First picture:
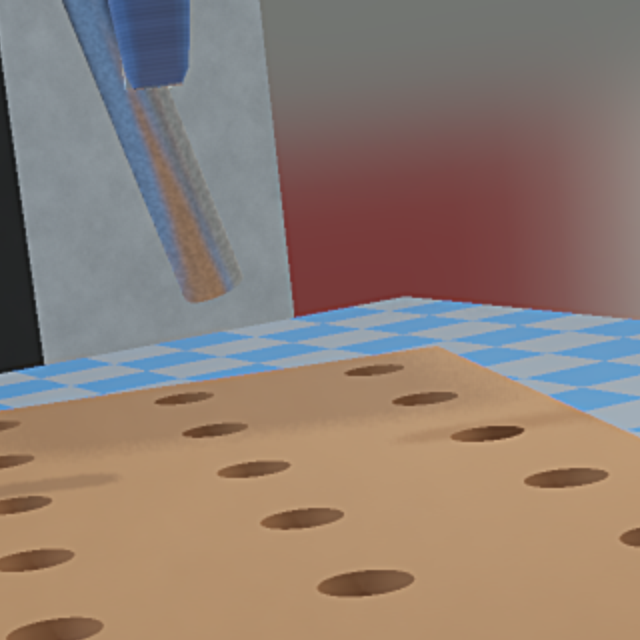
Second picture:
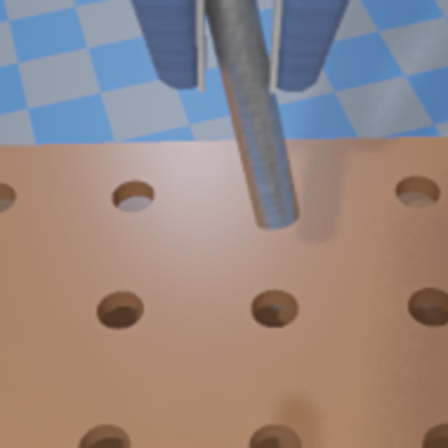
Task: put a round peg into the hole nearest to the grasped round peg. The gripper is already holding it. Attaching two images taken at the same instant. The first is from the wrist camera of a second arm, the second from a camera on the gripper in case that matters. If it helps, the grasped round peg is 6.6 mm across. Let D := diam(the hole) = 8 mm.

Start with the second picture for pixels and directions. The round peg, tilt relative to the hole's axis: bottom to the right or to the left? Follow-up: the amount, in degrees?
Right, 11°
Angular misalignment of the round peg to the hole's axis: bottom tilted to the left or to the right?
Right
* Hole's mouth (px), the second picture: (274, 308)
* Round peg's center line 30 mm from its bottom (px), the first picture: (105, 19)
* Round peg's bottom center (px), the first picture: (213, 287)
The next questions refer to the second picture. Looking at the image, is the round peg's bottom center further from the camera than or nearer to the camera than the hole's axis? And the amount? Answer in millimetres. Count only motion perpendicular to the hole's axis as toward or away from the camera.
Further, 1.8 mm
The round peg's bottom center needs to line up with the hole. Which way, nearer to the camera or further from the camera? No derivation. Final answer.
Nearer
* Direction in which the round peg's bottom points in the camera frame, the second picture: [0.22, 0.73, 0.64]
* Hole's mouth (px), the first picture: (253, 469)
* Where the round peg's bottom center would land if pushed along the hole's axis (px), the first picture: (235, 470)
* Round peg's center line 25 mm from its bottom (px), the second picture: (240, 50)
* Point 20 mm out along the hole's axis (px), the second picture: (274, 226)
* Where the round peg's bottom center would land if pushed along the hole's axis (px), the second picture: (278, 299)
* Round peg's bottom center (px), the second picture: (277, 217)
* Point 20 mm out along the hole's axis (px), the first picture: (231, 283)
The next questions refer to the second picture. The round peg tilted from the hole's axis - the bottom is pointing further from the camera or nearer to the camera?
Nearer
